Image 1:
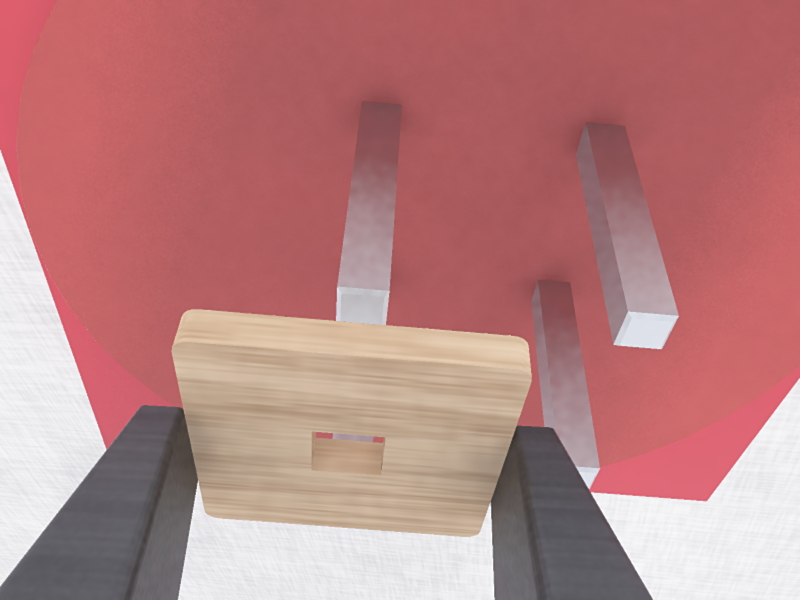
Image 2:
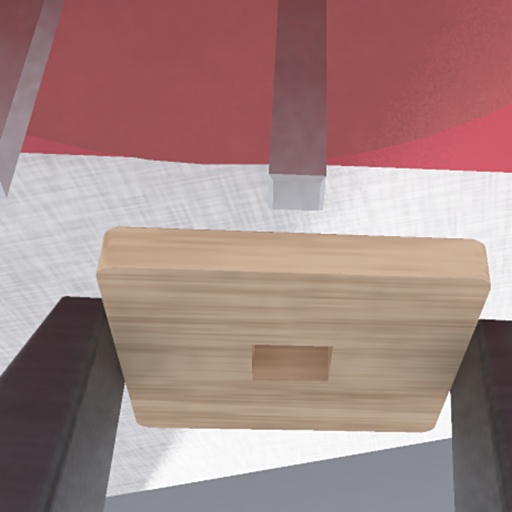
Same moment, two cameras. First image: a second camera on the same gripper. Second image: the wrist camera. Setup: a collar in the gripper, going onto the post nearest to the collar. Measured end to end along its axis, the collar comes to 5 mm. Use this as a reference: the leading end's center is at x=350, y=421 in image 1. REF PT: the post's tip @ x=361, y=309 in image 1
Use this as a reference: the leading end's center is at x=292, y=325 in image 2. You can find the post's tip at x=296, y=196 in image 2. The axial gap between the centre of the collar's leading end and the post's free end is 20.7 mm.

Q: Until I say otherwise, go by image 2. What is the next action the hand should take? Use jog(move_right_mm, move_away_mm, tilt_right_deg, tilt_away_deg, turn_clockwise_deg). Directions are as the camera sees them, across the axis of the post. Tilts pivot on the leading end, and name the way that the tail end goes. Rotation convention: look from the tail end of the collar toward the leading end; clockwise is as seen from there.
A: jog(0.0, 0.2, 0, 0, 0)
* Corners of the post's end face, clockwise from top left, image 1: x=341, y=293, x=384, y=296, x=381, y=325, x=340, y=321
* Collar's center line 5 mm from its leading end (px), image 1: x=347, y=452
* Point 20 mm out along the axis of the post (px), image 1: x=351, y=416
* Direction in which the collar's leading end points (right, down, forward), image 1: [0.04, -0.73, 0.69]
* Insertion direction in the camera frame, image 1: [0.04, -0.73, 0.69]
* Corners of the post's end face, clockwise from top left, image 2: x=273, y=180, x=321, y=182, x=318, y=210, x=272, y=209
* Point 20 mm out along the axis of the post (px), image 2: x=292, y=321
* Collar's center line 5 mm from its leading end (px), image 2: x=291, y=361
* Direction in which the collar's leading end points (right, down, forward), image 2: [-0.02, -0.78, 0.62]
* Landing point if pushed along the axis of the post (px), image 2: x=296, y=195
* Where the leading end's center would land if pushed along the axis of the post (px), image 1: x=361, y=310
